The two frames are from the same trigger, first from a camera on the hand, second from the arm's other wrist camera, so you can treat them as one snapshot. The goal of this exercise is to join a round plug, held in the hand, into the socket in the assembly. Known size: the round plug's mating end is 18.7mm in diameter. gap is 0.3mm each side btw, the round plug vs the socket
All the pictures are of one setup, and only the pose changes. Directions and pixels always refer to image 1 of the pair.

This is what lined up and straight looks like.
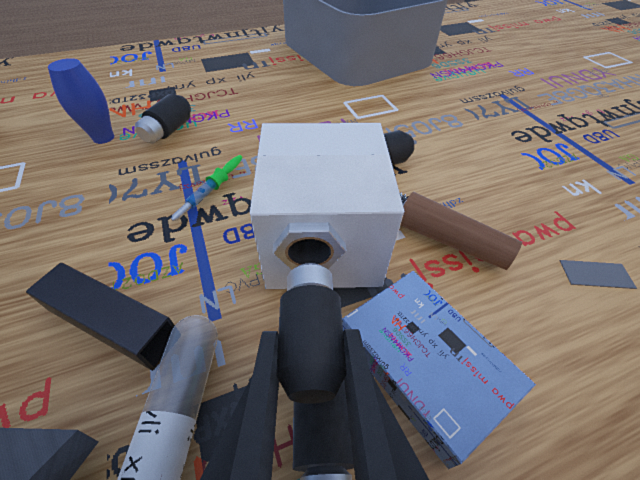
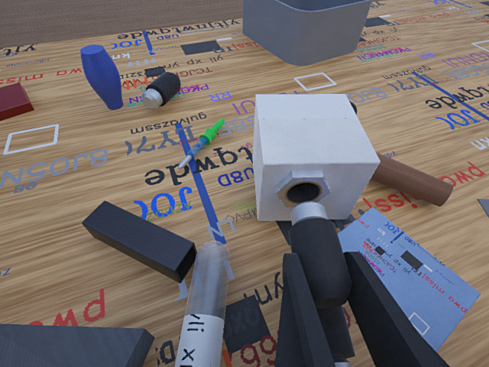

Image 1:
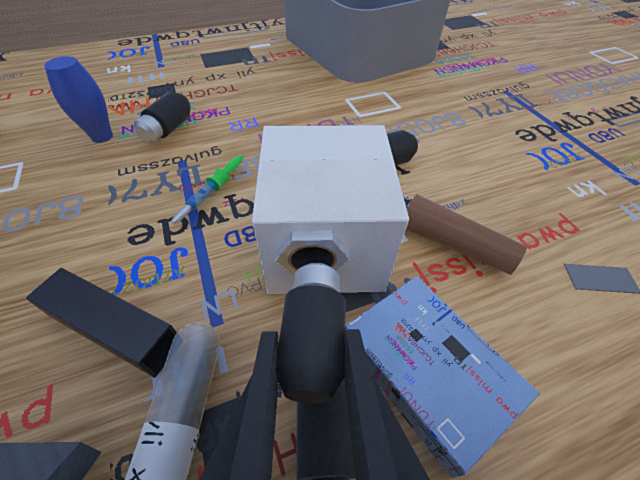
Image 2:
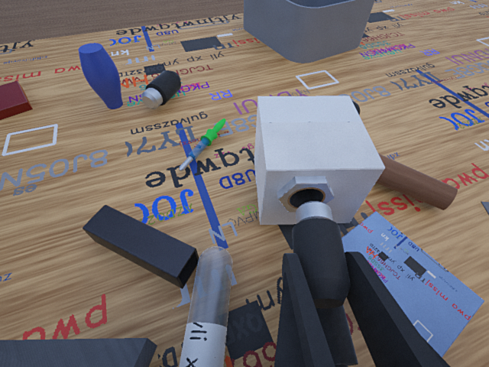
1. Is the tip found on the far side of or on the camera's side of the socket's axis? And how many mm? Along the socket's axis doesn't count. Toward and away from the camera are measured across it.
camera's side, 1 mm
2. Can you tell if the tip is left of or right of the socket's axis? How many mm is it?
right, 2 mm
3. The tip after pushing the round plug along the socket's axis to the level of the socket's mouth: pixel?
(317, 258)

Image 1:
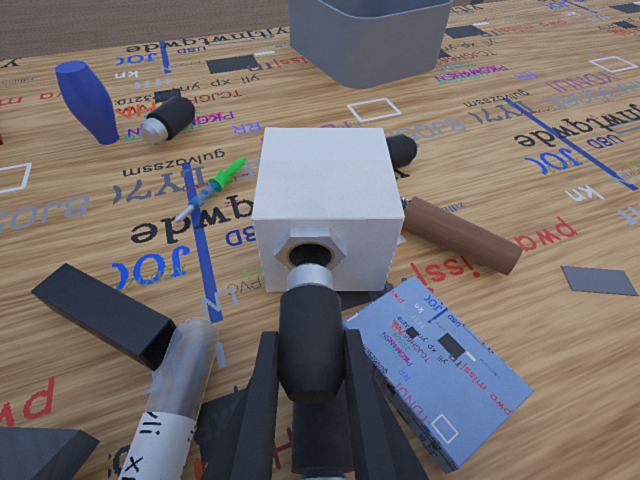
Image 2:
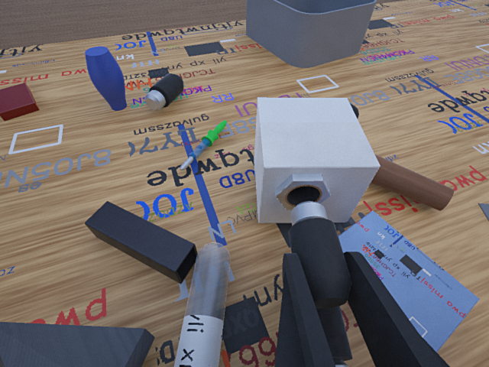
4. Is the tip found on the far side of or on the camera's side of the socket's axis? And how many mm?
camera's side, 2 mm
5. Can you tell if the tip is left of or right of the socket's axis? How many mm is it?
0 mm
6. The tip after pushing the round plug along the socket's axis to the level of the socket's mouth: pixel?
(309, 253)

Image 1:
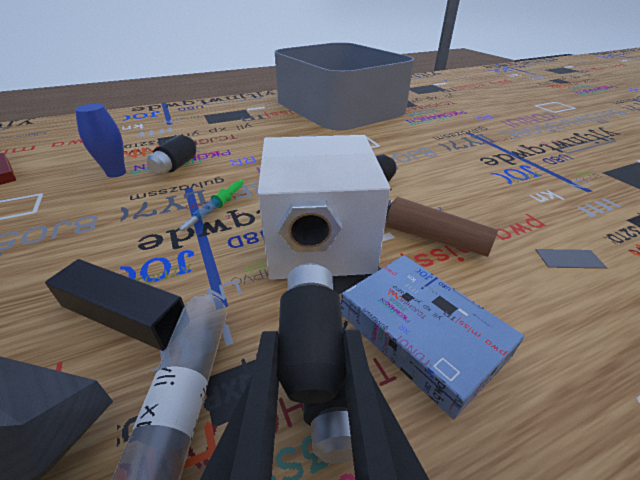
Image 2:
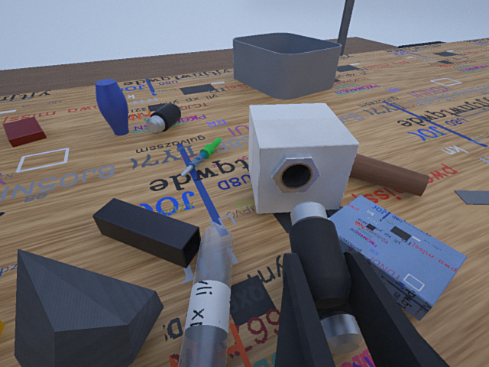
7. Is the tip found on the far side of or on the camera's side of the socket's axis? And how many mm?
camera's side, 2 mm
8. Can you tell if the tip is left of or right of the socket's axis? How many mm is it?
left, 2 mm
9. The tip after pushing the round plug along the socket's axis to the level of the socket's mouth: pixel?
(306, 228)
